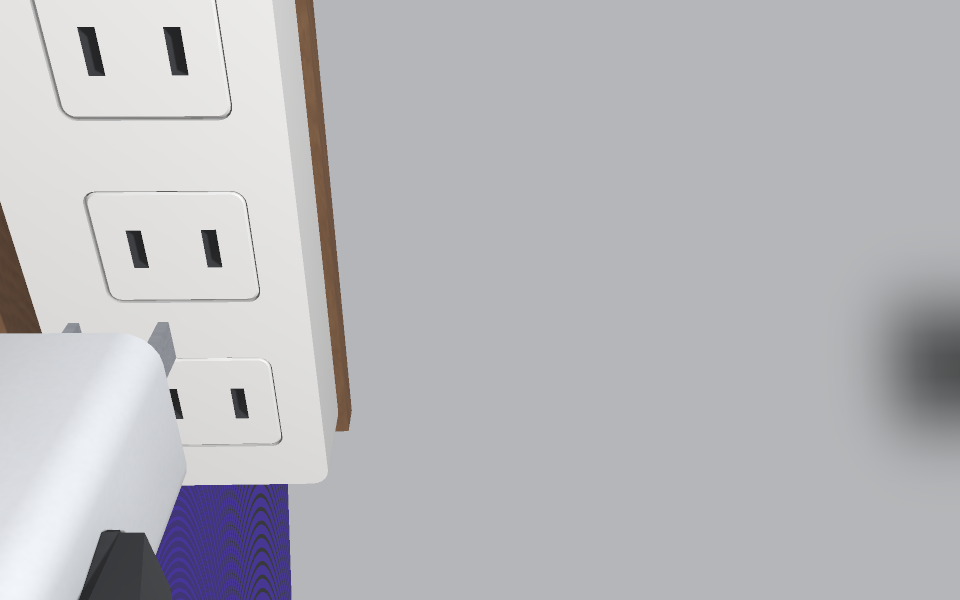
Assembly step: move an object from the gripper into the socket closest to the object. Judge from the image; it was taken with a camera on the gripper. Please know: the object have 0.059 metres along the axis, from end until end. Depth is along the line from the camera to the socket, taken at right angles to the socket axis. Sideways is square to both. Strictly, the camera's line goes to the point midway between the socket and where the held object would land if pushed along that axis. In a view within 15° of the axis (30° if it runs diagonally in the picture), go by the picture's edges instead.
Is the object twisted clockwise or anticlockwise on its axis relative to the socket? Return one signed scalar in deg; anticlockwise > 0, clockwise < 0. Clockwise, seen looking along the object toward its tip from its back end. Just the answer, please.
0

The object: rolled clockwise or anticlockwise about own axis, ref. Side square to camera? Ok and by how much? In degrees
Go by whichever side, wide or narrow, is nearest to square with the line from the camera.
anticlockwise, 34°
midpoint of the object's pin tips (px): (123, 339)
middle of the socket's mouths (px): (174, 249)
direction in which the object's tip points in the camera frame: [-0.02, -0.53, 0.85]
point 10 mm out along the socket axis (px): (157, 278)
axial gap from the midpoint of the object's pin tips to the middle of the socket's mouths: 0.0276 m
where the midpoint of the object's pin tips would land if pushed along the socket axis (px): (175, 247)
